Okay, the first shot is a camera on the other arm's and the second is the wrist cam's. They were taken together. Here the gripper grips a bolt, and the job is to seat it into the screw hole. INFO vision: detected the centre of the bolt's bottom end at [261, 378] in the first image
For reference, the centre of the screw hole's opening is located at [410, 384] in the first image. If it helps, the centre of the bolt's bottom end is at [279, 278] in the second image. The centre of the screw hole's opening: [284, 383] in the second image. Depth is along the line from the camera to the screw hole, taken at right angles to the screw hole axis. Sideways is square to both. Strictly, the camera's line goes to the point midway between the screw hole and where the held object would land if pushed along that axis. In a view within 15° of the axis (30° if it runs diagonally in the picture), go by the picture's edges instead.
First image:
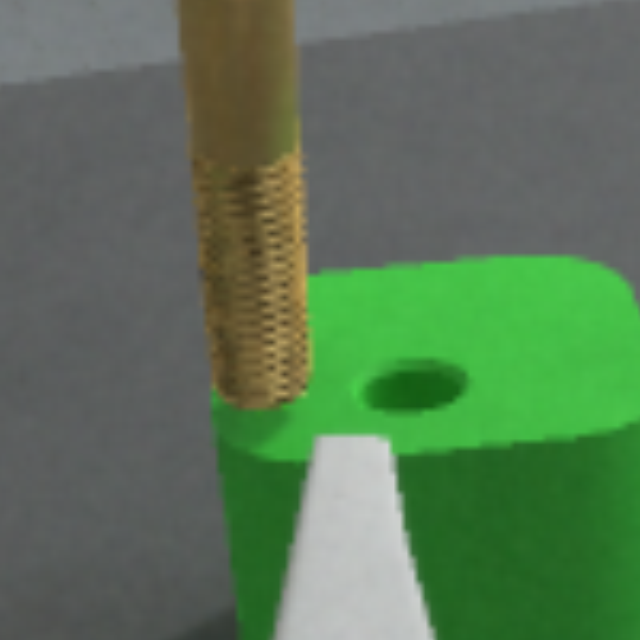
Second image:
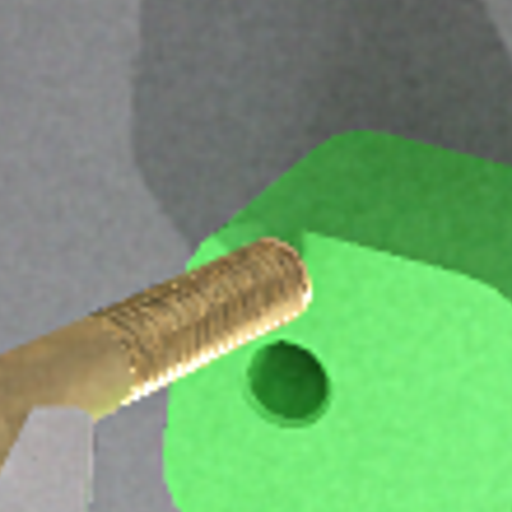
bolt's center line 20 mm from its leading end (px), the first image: [250, 219]
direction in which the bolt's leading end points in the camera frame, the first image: [-0.04, 0.70, 0.71]
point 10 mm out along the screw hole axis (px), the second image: [254, 418]
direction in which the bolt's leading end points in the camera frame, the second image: [0.56, -0.36, 0.75]
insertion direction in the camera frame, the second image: [0.28, -0.43, 0.86]
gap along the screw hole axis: 3.0 mm
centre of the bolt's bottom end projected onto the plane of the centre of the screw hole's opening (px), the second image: [288, 268]
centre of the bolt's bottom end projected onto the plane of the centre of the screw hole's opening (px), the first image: [264, 406]
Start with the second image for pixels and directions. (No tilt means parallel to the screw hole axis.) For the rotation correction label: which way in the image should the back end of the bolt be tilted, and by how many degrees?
Right, 14°
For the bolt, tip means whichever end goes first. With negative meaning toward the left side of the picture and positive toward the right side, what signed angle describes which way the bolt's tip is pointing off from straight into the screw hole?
+14°
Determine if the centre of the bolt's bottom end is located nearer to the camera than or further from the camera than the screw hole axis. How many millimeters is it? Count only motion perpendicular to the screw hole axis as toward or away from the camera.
11.9 mm nearer
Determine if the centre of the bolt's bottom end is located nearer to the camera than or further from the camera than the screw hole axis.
nearer
